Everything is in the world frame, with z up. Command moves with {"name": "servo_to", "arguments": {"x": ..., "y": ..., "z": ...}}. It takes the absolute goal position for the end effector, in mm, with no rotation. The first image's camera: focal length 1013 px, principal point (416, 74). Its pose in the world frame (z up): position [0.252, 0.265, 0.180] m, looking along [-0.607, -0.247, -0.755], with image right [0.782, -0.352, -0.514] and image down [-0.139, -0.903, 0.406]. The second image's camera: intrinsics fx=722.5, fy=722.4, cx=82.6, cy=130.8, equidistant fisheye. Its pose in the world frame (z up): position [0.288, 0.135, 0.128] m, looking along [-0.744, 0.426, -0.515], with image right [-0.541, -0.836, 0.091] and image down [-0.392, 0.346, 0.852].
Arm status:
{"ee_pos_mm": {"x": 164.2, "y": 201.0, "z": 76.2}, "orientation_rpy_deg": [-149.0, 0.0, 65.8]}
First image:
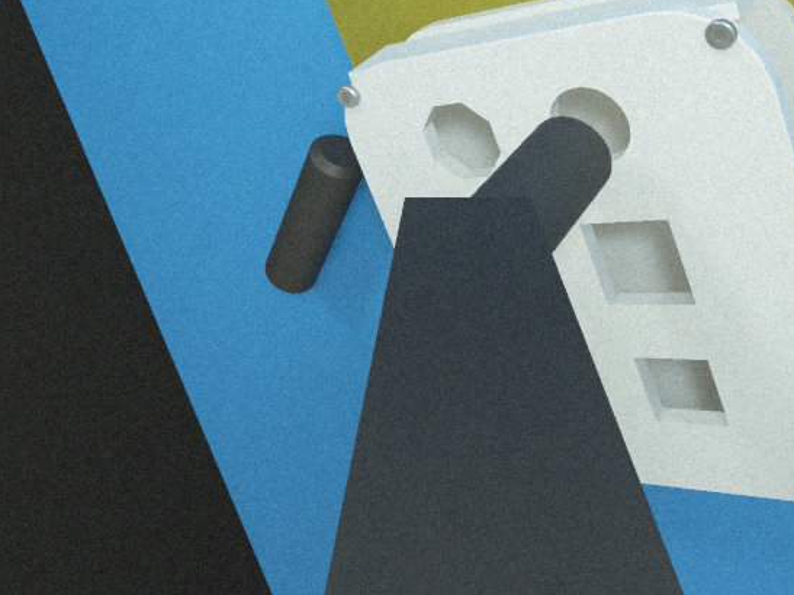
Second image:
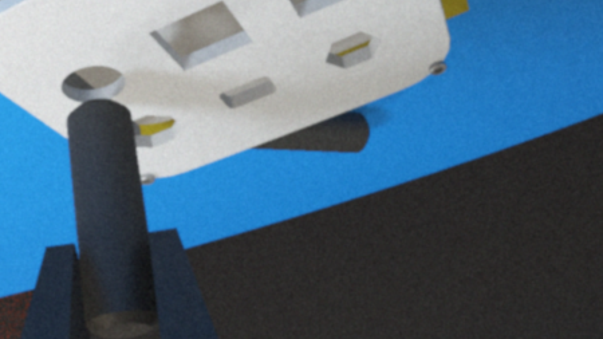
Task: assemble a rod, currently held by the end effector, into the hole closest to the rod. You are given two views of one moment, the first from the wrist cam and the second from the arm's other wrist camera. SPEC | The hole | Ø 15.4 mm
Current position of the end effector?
{"x": 164.2, "y": 201.0, "z": 76.2}
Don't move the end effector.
{"name": "servo_to", "arguments": {"x": 164.2, "y": 201.0, "z": 76.2}}
